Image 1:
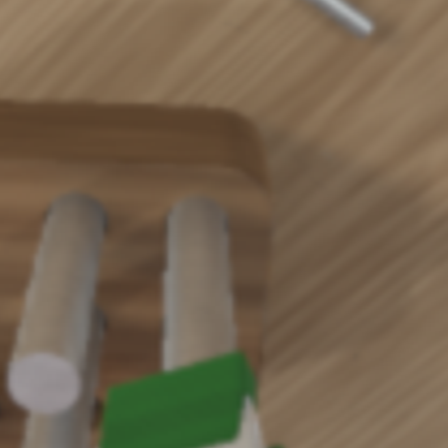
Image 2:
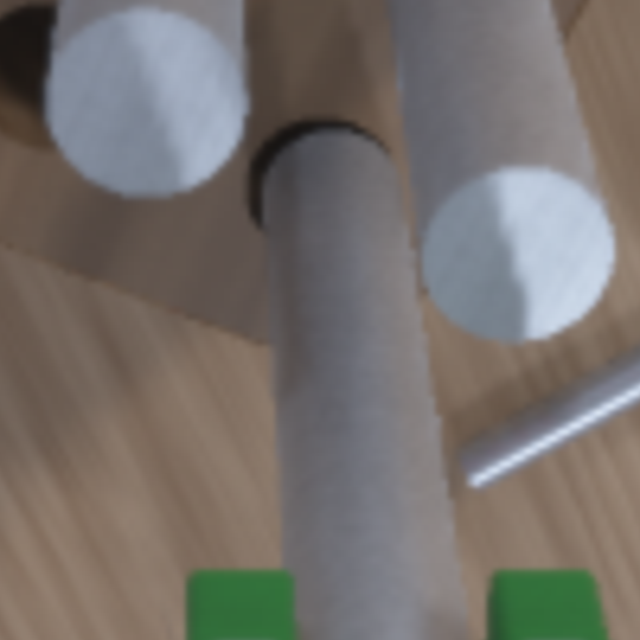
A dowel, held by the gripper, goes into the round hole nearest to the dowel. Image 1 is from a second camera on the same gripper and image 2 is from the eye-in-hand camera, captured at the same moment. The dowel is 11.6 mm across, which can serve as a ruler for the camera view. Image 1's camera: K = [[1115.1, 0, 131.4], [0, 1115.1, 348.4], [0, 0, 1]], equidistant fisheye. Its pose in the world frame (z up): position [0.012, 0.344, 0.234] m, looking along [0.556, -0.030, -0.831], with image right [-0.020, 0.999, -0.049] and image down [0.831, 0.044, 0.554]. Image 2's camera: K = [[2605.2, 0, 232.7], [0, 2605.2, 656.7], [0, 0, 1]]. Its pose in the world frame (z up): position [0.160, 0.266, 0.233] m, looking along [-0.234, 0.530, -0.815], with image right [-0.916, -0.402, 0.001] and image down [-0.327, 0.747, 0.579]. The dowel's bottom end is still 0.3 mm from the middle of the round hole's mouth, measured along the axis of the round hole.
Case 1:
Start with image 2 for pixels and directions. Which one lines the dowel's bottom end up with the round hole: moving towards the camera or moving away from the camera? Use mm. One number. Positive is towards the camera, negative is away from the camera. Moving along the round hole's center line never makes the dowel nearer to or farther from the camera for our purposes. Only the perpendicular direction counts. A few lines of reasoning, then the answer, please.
Image 2: tip at [332, 195], round hole at [321, 188]
Image 1: tip at [197, 221], round hole at [196, 225]
Let g be the gap along the axis, d the offset away from image 2's camera, and s the offset to the right in image 2
s ≈ 0.9 mm
In image 2 it looks 0.6 mm out along the axis: 0.43 g + 0.9 d = 0.6
In image 1 it looks -0.8 mm out along the axis: 0.46 g - 0.38 d - 0.8 s = -0.8
Solving: g = 0.3 mm, d = 0.5 mm
So: 0.5

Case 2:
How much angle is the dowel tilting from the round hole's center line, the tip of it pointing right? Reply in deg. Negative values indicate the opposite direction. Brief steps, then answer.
Tip at [332, 195]
50 mm back along its center line: [366, 524]
If it were straight, that would be at [356, 516]
The difference has a component of 9.6 px right
At about 14.77 px/mm, that's 9.6 / 14.77 = 0.6 mm
Its back end leans asin(0.6 / 50) = 1° that way, so its tip points left
So: -1

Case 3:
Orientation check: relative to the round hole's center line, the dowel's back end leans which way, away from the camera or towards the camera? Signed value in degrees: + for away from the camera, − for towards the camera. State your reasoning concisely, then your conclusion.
Tip at [332, 195]
50 mm back along its center line: [366, 524]
If it were straight, that would be at [356, 516]
The difference has a component of 9.1 px away from the camera
At about 12.46 px/mm, that's 9.1 / 12.46 = 0.7 mm
Its back end leans asin(0.7 / 50) = 1° that way, so its tip points towards the camera
So: 1
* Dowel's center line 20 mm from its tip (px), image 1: [198, 268]
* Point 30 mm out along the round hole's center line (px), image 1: [196, 302]
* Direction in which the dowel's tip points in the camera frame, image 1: [0.04, -0.54, 0.84]
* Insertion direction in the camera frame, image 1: [0.05, -0.55, 0.83]
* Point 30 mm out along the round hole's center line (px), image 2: [333, 364]
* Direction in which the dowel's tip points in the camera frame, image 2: [-0.02, -0.59, 0.81]
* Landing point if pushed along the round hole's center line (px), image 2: [332, 193]
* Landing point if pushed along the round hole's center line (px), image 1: [197, 221]
